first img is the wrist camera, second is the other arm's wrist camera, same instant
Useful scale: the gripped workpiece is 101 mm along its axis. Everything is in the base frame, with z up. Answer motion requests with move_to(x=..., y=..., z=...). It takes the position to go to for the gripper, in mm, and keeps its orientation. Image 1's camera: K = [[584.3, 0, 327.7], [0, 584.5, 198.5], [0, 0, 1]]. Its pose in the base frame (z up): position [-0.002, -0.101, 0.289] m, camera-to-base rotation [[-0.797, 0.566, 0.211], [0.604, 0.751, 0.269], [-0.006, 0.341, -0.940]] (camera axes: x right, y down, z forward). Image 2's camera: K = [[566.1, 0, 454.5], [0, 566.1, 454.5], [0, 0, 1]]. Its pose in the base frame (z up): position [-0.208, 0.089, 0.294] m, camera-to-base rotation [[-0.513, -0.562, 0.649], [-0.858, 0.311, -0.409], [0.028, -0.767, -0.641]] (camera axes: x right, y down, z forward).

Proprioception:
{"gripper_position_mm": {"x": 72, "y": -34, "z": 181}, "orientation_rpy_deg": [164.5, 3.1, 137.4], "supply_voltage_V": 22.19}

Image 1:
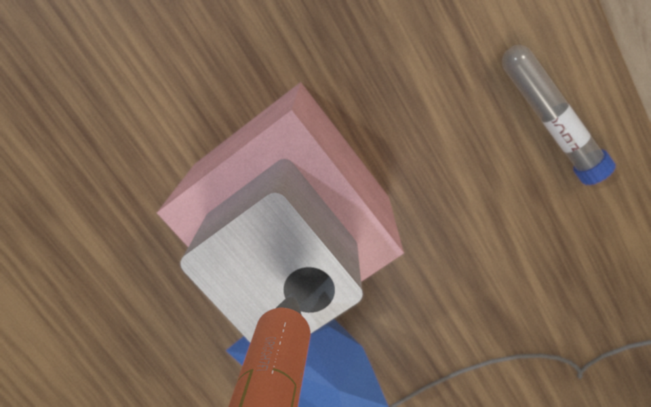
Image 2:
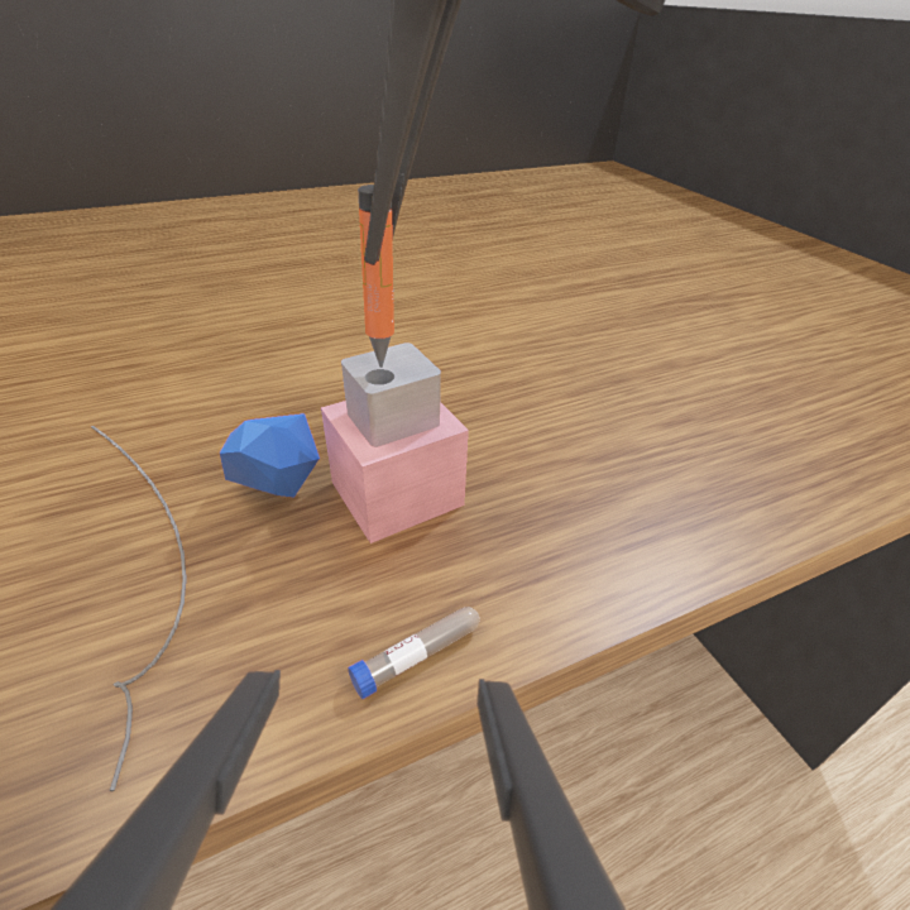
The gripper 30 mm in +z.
move_to(x=72, y=-34, z=211)
